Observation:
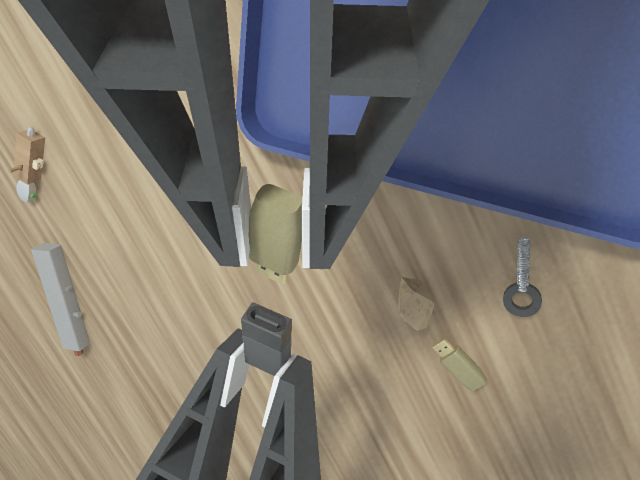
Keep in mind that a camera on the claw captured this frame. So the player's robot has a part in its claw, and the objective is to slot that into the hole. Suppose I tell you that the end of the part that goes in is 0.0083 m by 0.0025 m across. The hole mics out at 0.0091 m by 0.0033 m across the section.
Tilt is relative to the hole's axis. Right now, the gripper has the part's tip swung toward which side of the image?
Left
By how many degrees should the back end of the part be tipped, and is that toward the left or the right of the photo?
4°, toward the left.
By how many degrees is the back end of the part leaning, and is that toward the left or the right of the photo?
4°, toward the right.
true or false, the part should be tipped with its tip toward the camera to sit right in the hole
true
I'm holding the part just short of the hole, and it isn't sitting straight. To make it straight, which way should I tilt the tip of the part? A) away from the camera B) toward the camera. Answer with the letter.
B
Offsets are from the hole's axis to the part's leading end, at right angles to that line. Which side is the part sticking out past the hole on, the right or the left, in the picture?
right
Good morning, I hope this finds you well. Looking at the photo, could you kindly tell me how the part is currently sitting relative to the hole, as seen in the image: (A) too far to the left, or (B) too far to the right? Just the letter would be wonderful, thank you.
B
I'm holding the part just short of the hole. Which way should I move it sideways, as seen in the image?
Left.
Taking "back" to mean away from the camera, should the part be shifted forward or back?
forward
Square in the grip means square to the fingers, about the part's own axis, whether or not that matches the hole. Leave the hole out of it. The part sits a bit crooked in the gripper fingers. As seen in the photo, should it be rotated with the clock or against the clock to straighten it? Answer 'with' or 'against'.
against
